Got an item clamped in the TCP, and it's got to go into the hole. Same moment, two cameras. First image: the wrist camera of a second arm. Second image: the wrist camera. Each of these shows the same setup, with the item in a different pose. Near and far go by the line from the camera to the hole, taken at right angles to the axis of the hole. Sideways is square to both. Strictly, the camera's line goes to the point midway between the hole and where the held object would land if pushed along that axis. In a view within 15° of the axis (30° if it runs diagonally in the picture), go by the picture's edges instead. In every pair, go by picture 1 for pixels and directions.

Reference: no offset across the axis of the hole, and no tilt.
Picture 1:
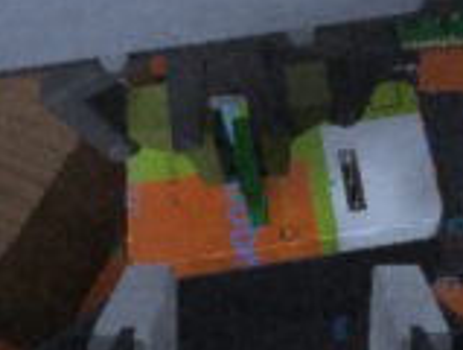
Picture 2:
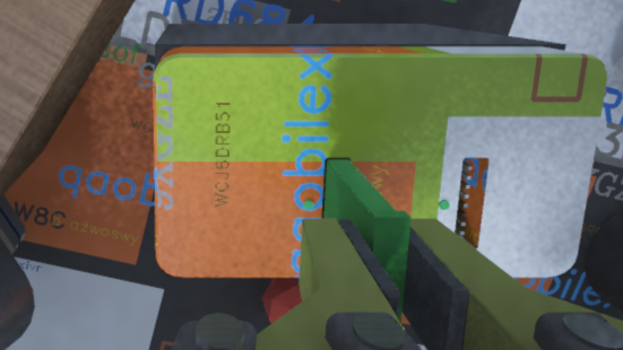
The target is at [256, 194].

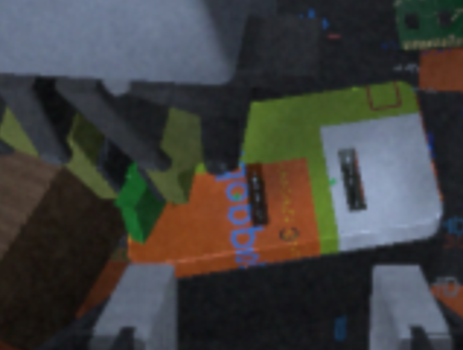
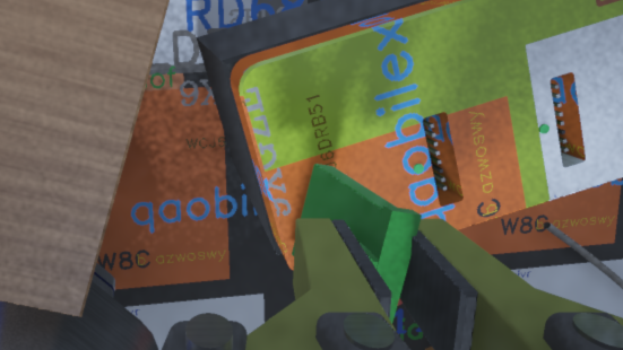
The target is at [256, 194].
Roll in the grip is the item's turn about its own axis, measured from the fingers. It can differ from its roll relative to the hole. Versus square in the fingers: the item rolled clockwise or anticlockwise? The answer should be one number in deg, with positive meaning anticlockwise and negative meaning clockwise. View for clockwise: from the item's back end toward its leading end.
-13

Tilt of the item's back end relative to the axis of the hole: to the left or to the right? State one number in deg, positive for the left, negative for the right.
-7
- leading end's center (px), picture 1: [153, 212]

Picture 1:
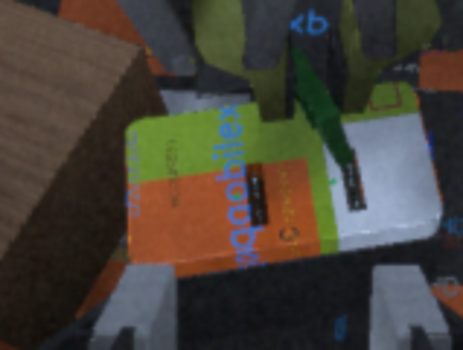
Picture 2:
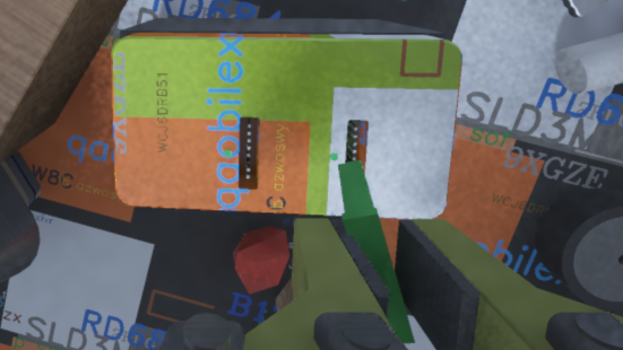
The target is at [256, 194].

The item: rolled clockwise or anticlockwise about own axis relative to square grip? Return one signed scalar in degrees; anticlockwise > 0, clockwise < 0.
+18

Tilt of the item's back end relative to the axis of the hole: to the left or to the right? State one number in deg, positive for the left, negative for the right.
+9
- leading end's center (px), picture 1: [329, 135]

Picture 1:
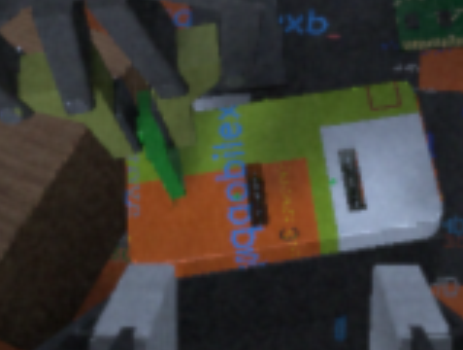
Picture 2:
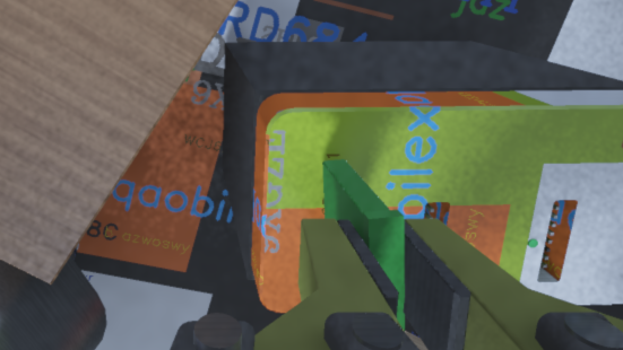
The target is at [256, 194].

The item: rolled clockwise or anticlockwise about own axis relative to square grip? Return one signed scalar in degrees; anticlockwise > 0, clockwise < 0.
+5

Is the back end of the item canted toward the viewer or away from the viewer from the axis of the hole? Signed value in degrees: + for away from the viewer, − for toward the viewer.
+4

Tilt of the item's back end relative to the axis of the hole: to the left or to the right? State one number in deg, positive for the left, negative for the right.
+1
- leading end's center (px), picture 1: [174, 169]
